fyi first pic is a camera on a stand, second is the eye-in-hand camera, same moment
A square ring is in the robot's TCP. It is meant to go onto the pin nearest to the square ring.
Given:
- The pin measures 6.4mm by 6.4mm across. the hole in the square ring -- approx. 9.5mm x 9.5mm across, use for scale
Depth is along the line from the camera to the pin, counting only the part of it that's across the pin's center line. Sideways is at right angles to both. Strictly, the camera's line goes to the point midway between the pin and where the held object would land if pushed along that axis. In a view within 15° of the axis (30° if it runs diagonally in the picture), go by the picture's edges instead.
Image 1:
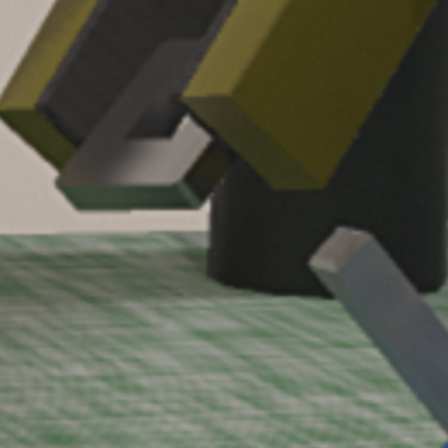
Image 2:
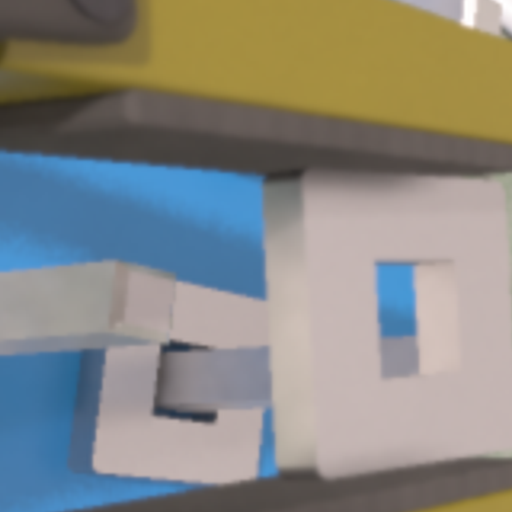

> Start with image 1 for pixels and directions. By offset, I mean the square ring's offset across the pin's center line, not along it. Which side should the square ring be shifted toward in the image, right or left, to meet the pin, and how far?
Right, 5.2 mm

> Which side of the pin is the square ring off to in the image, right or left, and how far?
Left, 5.2 mm

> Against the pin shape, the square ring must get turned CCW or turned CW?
CW
